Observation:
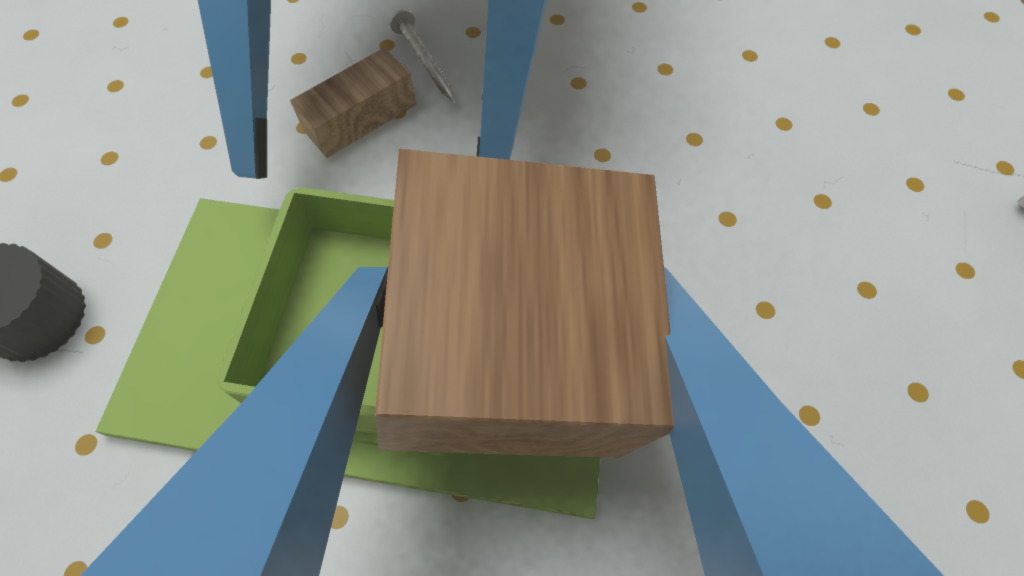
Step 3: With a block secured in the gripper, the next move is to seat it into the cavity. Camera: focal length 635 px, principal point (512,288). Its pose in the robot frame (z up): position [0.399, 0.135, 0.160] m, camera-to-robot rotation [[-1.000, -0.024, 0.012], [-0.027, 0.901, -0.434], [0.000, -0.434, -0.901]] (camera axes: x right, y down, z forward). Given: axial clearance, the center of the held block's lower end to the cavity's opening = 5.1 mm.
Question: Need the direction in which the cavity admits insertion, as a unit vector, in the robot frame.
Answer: [0.00, 0.00, -1.00]
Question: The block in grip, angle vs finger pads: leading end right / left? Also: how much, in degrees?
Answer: left, 10°
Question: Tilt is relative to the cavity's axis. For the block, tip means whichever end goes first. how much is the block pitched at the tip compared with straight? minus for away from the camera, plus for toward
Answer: -5°
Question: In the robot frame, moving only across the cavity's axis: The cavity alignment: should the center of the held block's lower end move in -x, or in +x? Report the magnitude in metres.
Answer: +x, 0.0325 m
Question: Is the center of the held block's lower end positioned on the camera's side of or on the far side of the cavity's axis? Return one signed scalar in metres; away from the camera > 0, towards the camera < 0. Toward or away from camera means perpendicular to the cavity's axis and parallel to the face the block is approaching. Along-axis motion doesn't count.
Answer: -0.0221
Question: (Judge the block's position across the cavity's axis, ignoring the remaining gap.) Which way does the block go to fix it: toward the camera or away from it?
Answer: Away from the camera, 22.1 mm.
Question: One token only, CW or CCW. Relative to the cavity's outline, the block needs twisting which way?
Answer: CW
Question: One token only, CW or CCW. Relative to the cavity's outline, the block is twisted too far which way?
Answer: CCW
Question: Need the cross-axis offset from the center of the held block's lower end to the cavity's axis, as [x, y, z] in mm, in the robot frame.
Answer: [32.5, -12.0, 0.0]
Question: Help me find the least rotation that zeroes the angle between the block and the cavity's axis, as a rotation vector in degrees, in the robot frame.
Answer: [2, 10, 0]
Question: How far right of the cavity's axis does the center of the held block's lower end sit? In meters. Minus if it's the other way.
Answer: 0.0267
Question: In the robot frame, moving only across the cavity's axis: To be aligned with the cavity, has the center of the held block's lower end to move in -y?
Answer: yes
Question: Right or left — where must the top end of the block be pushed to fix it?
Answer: It must be pushed to the left.
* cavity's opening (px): (364,295)
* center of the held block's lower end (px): (503,339)
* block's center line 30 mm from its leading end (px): (530,284)
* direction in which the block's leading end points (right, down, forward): [-0.17, 0.39, 0.90]
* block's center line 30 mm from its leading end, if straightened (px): (500,277)
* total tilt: 10°
